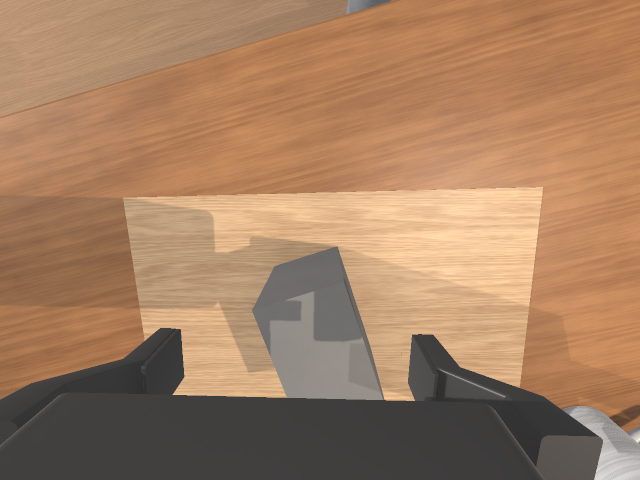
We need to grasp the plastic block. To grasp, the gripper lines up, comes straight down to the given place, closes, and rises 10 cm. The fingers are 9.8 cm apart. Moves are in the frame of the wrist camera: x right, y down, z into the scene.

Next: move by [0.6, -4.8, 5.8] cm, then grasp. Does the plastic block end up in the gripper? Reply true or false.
false

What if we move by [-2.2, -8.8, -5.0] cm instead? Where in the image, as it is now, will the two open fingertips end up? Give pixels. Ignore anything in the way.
[28, 100] and [380, 107]

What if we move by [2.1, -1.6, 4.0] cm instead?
[252, 299] and [428, 304]

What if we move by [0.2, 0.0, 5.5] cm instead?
[225, 321] and [387, 325]

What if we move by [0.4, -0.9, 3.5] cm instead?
[217, 313] and [399, 317]
